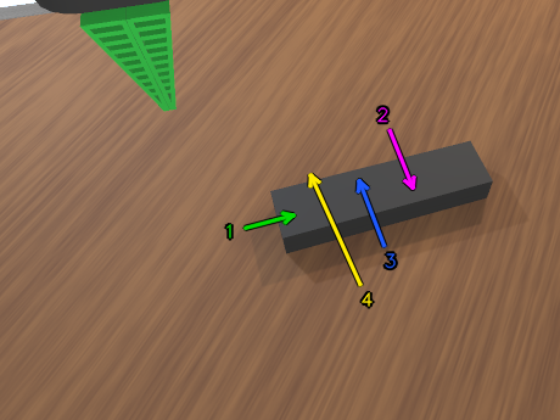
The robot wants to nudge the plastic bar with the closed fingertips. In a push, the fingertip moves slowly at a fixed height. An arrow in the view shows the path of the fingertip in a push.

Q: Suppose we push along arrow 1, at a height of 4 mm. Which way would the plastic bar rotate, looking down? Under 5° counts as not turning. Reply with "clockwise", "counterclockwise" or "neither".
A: neither
